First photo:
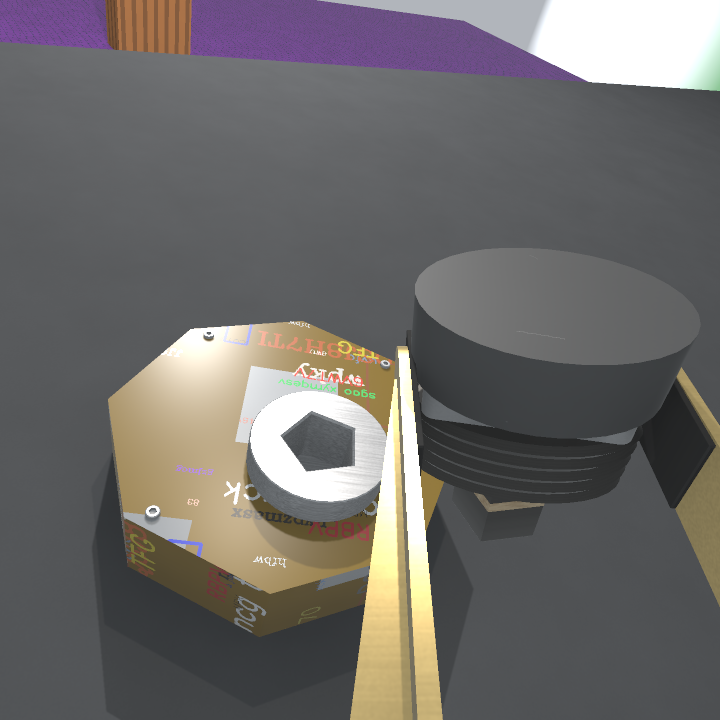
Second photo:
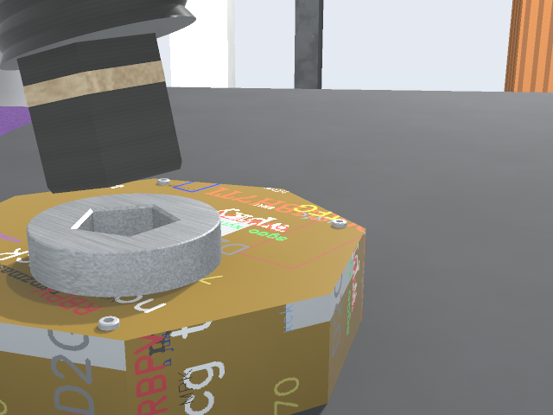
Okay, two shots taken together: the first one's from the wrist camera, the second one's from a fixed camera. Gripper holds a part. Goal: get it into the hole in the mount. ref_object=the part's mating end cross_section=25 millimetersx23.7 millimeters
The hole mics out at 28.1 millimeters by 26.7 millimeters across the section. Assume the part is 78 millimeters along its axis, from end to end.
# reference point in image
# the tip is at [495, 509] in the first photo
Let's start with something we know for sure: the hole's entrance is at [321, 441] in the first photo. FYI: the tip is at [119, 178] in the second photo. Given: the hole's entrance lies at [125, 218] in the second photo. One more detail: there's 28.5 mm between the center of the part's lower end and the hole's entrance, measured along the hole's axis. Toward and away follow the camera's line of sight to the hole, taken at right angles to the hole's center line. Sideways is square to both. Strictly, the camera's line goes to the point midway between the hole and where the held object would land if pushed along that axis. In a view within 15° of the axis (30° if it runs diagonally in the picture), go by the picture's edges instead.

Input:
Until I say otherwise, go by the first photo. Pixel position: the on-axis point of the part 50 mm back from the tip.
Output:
[526, 392]

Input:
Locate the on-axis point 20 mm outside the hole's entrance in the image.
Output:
[332, 404]

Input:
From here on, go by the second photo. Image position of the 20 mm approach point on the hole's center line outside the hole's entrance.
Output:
[121, 149]

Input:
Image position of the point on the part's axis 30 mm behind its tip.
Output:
[83, 18]

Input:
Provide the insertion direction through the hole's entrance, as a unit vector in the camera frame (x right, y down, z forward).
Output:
[0.00, 0.96, 0.29]

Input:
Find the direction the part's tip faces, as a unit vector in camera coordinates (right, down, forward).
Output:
[0.18, 0.97, 0.16]

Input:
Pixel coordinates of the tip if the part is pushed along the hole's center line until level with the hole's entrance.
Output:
[127, 316]

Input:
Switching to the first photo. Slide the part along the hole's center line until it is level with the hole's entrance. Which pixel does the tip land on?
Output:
[463, 557]

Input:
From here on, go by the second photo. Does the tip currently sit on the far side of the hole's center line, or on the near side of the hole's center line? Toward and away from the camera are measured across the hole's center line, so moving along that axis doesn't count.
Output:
Near side

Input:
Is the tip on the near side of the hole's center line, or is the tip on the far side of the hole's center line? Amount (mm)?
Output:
Near side, 64.9 mm

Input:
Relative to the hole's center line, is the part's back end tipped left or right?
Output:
Left

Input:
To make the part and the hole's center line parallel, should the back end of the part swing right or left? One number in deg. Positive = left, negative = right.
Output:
-9

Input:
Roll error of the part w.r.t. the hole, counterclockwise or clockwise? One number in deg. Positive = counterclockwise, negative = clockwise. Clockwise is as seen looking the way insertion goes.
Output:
-11

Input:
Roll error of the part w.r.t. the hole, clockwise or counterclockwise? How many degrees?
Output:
Clockwise, 11 deg

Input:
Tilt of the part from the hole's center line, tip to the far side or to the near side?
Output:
Near side

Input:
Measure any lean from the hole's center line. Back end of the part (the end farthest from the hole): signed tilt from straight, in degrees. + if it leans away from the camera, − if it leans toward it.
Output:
10°

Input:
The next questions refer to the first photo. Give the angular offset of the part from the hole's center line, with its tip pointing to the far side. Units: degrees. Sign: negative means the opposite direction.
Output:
6
